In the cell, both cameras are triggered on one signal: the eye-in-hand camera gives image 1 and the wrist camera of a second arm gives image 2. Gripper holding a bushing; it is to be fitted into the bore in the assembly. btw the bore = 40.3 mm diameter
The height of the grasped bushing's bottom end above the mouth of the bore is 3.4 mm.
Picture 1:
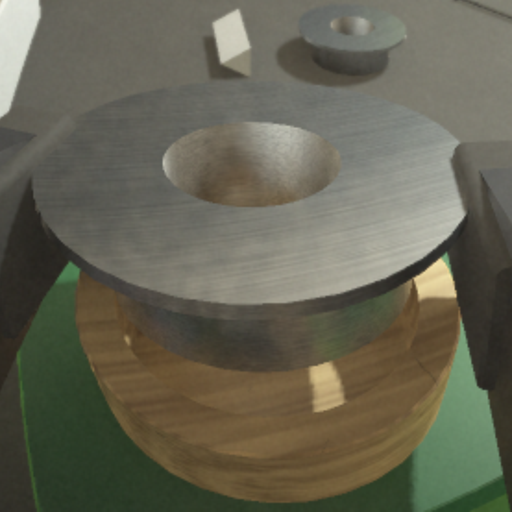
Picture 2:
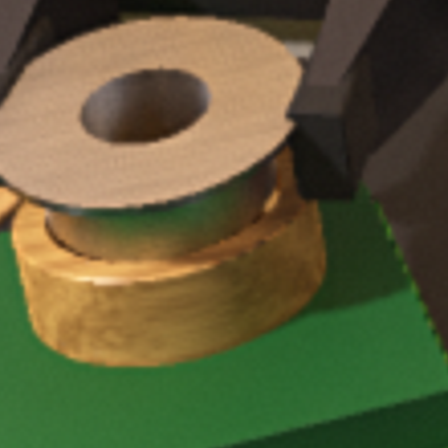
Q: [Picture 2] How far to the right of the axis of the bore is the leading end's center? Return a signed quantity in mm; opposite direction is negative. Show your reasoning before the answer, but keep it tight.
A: Leading end at (162, 186), bore at (164, 199)
Gap along the axis ≈ 3.4 mm
Pushed straight in, it lands at (165, 204)
Its miss has a component of 0.2 px to the right
Scale that way ≈ 6.01 px/mm
Offset = 0.2 / 6.01 = 0.0 mm
=> 0.0
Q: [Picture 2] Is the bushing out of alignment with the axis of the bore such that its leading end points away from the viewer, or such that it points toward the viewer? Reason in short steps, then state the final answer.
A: If it were straight, the bushing would be seen about 63° from end-on
It's seen about 53° from end-on
Its upper end leans 63 - 53 = 10° toward the viewer, so its leading end points away from the viewer
=> away
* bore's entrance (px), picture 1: (265, 291)
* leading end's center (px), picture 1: (260, 266)
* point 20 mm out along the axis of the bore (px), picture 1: (260, 184)
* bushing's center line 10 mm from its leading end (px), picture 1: (255, 206)
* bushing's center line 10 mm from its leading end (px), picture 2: (152, 139)
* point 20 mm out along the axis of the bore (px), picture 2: (145, 95)
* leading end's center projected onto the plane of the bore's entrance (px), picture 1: (262, 282)
